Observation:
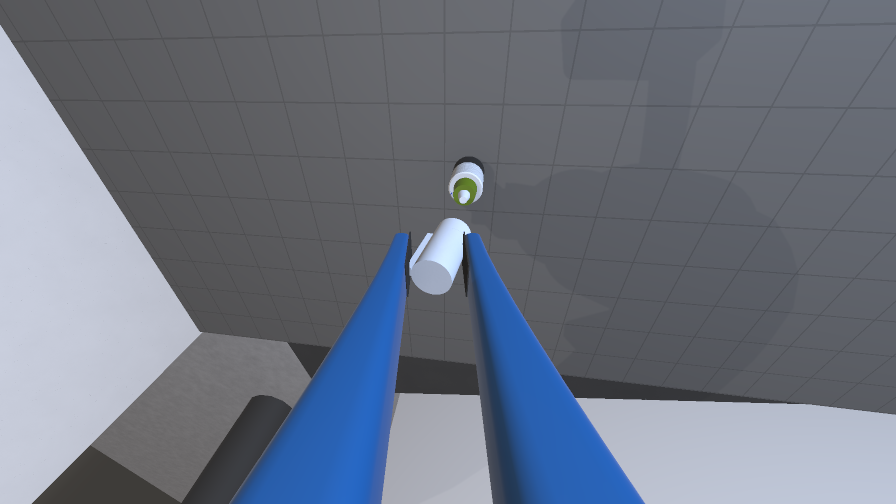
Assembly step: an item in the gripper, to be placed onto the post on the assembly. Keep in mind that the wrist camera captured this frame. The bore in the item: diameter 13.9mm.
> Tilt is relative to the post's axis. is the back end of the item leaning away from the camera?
yes
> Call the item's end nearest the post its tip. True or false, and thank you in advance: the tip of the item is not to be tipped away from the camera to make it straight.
False
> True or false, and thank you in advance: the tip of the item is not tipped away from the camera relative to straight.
True
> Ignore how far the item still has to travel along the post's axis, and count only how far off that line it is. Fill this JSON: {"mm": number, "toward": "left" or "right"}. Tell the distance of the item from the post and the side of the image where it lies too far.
{"mm": 1, "toward": "left"}
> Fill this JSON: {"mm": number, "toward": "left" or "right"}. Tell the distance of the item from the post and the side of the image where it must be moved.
{"mm": 1, "toward": "right"}
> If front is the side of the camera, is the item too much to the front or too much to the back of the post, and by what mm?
Too much to the back, 7 mm.
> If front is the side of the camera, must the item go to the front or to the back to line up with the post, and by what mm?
To the front, 7 mm.
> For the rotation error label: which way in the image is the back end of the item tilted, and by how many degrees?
Left, 9°
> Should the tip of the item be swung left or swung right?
It should be swung left.
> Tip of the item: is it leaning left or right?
Right.
